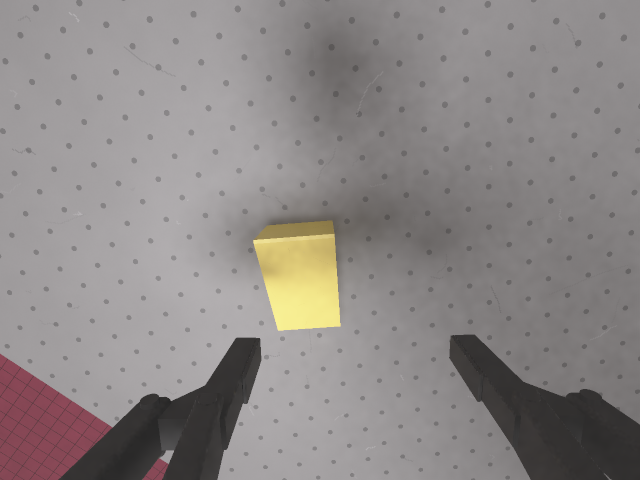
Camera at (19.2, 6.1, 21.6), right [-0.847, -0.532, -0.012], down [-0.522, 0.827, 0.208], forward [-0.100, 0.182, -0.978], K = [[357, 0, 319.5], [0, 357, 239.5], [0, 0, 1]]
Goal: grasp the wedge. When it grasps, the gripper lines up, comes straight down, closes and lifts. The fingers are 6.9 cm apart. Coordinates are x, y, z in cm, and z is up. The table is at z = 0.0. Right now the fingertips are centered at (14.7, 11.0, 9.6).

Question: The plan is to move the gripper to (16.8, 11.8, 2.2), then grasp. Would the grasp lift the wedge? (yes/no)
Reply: yes
